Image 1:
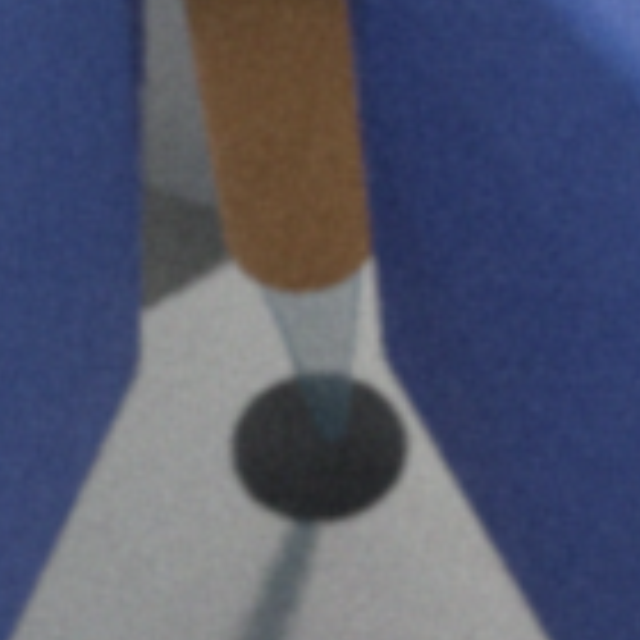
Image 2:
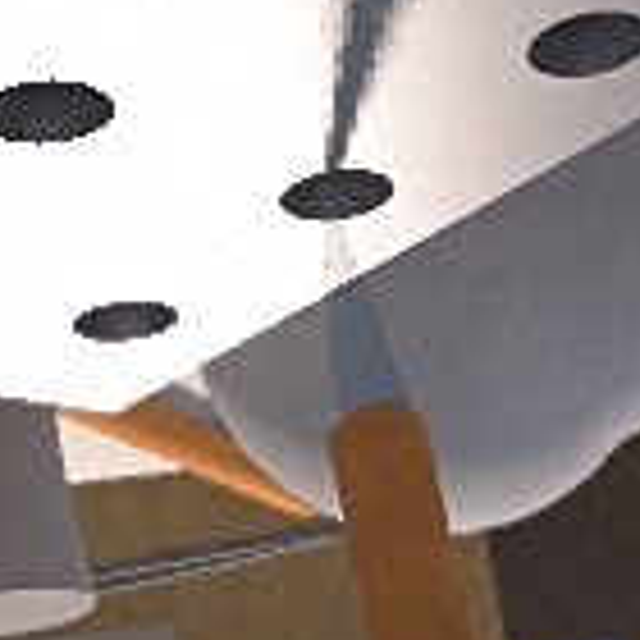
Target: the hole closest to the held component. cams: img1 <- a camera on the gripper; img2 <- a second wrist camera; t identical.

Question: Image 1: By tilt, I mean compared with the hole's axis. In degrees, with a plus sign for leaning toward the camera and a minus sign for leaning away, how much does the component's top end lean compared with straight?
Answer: +3°
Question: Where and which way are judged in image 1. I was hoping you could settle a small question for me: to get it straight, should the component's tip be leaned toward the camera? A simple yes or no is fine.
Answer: Yes
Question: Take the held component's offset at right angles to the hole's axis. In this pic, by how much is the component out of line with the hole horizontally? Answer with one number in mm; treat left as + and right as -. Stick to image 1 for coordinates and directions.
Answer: -1 mm
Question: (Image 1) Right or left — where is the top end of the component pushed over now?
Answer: It is pushed over to the left.
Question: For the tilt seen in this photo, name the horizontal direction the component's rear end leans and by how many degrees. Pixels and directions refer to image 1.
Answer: Left, 3°
